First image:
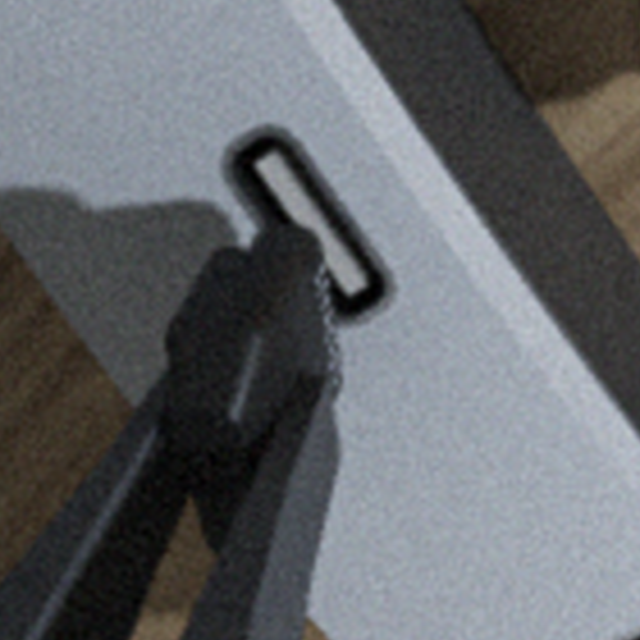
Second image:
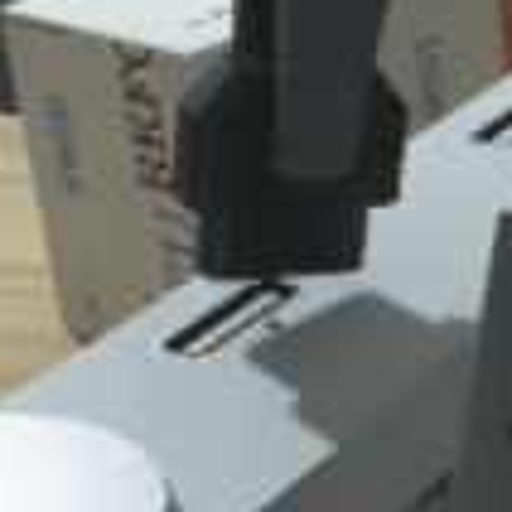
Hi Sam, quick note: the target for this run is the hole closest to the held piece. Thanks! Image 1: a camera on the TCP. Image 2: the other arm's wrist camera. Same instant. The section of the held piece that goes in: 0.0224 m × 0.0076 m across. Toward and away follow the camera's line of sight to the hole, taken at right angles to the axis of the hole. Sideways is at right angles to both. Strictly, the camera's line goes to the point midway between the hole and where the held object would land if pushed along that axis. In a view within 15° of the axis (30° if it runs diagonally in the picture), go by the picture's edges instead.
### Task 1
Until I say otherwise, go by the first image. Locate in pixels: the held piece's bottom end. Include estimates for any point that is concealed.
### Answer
x=300, y=309
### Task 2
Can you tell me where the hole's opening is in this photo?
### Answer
x=308, y=228
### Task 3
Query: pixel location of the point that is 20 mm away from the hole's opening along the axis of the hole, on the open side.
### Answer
x=265, y=302
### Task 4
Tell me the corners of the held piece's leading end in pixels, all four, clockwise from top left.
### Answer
x=252, y=219, x=320, y=224, x=347, y=392, x=283, y=386
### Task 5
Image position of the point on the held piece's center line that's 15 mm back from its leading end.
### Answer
x=261, y=396
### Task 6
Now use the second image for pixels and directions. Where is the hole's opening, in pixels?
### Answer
x=231, y=317
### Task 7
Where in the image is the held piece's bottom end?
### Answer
x=280, y=267
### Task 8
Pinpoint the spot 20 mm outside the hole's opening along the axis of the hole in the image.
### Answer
x=209, y=175
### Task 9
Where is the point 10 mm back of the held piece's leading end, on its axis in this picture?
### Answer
x=287, y=196
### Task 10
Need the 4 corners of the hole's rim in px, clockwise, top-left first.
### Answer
x=151, y=349, x=259, y=277, x=307, y=286, x=201, y=359
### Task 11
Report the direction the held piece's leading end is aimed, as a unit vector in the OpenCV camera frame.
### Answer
[-0.15, 0.89, 0.43]
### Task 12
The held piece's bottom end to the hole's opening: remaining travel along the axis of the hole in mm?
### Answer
5.3 mm
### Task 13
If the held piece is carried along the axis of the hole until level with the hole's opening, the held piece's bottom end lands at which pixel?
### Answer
x=285, y=303
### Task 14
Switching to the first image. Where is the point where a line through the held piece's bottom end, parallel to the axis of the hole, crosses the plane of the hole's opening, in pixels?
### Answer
x=310, y=290
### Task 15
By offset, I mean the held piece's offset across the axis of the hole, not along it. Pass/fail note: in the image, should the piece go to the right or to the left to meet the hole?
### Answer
To the left
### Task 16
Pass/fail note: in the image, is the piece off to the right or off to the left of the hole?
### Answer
Off to the right
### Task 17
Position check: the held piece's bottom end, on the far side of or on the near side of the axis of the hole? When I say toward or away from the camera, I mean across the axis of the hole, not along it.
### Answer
Far side
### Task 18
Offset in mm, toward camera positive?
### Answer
-6.6 mm
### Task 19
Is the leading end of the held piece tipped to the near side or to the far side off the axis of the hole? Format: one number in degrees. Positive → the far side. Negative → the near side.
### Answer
-12.2
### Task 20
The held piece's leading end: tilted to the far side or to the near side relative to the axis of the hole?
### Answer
Near side
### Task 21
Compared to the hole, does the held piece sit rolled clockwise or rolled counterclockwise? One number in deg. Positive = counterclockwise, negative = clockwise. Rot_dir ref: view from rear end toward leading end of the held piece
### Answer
-31.7
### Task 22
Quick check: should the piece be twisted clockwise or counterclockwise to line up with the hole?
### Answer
counterclockwise
